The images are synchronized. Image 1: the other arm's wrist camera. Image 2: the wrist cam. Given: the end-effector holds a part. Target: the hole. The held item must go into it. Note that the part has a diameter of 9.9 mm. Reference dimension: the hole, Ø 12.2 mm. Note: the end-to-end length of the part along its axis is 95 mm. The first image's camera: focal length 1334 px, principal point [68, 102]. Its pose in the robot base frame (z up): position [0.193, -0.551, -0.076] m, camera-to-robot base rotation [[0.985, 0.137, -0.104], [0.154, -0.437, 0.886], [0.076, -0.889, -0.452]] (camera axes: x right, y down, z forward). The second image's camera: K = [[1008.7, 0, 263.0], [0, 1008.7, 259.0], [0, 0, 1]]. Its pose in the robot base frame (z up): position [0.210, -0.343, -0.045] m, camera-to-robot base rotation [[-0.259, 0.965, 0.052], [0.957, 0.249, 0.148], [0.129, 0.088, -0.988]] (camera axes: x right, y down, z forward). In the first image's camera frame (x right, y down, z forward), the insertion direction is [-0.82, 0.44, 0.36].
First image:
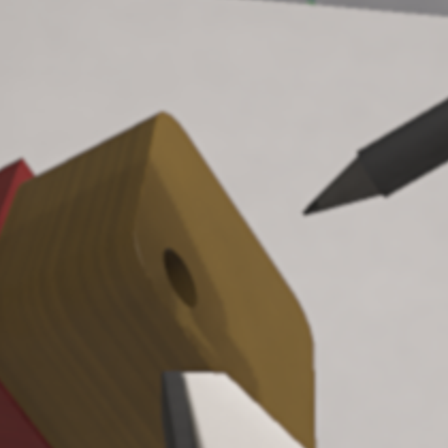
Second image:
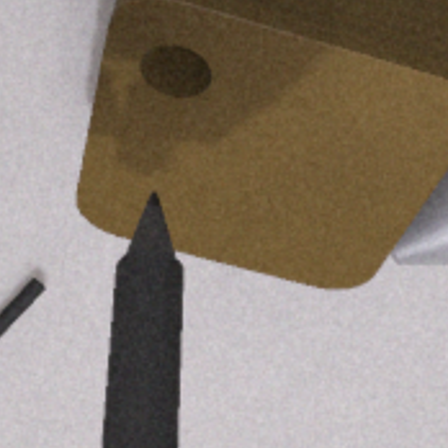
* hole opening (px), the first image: [180, 277]
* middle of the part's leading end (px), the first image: [302, 214]
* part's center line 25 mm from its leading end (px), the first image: [425, 143]
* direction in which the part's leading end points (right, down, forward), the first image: [-0.82, 0.52, 0.24]
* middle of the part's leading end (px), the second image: [154, 193]
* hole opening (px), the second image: [175, 72]
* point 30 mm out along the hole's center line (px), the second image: [141, 213]
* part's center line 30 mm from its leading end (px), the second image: [144, 367]
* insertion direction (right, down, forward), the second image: [0.12, -0.81, 0.57]
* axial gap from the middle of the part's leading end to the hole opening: 26.3 mm
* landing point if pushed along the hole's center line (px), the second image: [183, 71]
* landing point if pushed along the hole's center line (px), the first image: [178, 271]

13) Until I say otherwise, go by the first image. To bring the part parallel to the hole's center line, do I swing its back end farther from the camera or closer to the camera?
closer

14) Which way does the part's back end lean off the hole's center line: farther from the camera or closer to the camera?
farther

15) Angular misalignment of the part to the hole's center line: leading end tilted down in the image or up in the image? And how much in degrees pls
down, 5 deg

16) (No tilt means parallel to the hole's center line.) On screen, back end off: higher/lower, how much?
Higher, 5°

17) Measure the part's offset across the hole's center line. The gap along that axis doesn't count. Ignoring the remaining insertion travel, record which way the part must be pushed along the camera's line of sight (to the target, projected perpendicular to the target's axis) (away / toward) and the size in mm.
Toward, 0.7 mm

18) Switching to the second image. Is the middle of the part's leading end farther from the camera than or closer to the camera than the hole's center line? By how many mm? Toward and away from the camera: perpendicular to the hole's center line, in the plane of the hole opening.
closer, 0.7 mm

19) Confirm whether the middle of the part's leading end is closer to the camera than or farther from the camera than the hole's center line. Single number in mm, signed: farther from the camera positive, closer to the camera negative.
-0.7
